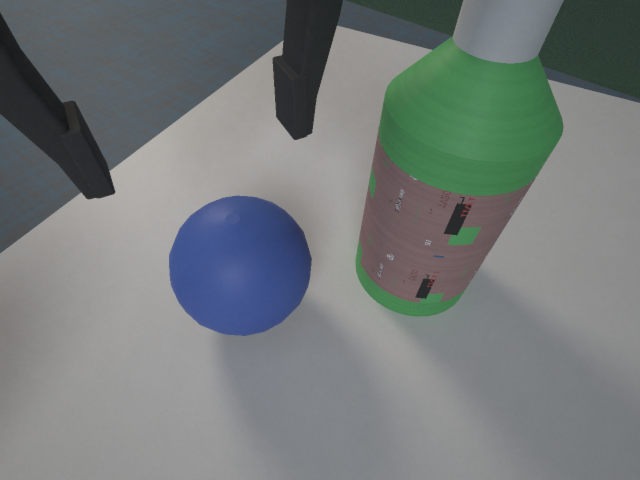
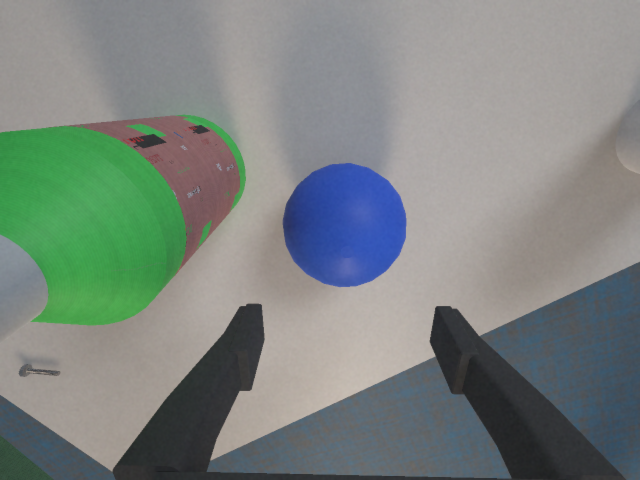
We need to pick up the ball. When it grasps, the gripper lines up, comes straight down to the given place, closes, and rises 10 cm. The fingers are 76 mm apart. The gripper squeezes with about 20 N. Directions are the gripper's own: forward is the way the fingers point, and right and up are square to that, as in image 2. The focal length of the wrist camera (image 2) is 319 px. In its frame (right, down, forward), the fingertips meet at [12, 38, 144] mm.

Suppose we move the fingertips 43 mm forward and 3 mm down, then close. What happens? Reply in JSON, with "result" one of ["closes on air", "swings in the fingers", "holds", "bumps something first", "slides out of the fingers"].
{"result": "slides out of the fingers"}

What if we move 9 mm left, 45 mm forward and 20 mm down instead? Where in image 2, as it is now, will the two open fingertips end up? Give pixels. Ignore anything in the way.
[264, 302] and [390, 303]

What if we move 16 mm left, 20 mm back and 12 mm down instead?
[217, 376] and [402, 379]
